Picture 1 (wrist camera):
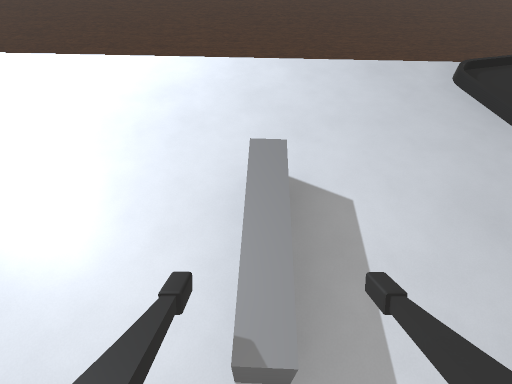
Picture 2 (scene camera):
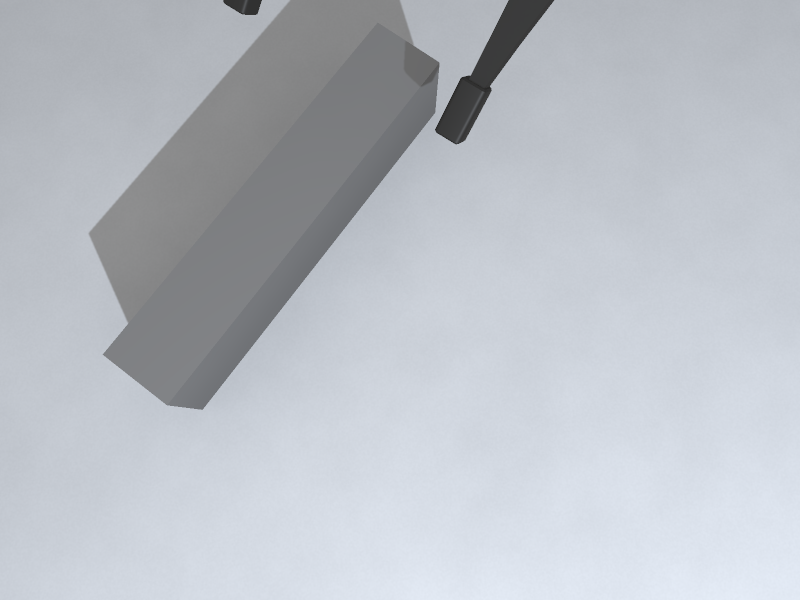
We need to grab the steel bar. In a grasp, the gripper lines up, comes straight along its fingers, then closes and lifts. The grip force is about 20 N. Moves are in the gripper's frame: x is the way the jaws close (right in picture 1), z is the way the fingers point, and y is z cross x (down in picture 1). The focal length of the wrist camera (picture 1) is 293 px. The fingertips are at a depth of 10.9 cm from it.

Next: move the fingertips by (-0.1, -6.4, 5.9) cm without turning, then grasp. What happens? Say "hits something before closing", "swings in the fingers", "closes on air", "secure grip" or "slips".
closes on air
